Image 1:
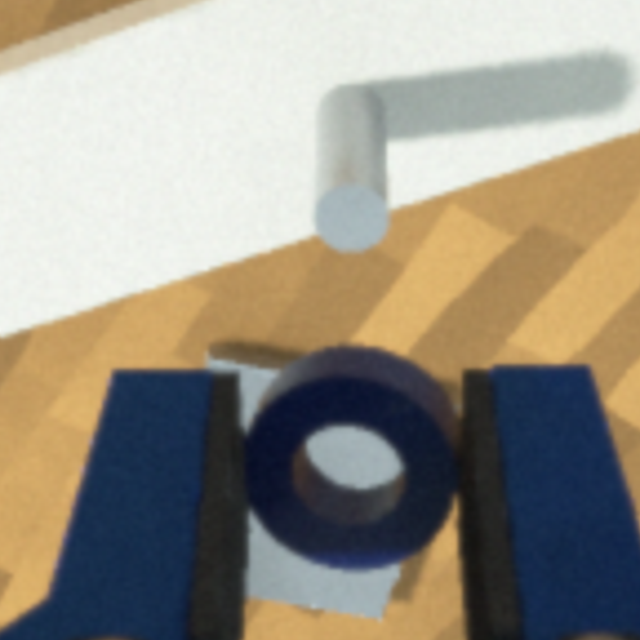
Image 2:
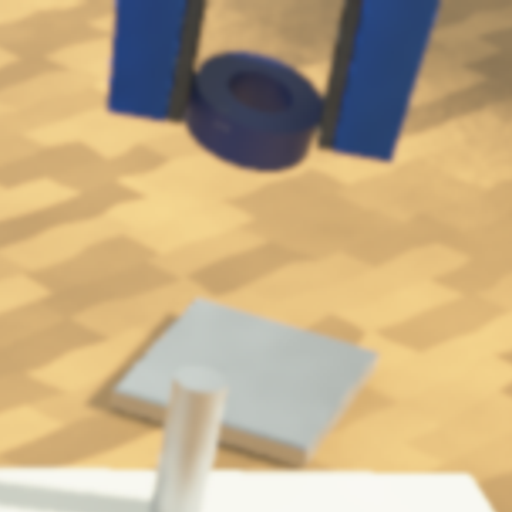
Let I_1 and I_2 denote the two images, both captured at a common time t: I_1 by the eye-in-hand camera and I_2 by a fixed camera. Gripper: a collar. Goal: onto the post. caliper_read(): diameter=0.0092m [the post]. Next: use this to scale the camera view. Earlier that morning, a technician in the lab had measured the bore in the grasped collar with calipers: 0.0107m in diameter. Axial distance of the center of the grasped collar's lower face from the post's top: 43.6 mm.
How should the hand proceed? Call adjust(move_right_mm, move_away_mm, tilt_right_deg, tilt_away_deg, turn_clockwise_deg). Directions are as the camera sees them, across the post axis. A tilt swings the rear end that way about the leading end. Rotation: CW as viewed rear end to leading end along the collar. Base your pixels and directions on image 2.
adjust(0.4, 0.4, -8, 11, 0)
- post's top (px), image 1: (351, 218)
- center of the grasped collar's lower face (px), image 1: (358, 440)
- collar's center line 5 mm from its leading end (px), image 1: (351, 464)
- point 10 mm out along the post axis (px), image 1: (352, 263)
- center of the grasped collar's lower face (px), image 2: (246, 132)
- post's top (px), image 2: (201, 379)
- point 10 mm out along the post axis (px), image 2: (211, 325)
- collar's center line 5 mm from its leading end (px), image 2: (255, 105)
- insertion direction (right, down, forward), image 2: [-0.11, 0.79, 0.60]
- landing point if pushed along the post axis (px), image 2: (198, 379)
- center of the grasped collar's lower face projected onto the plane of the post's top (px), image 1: (354, 215)
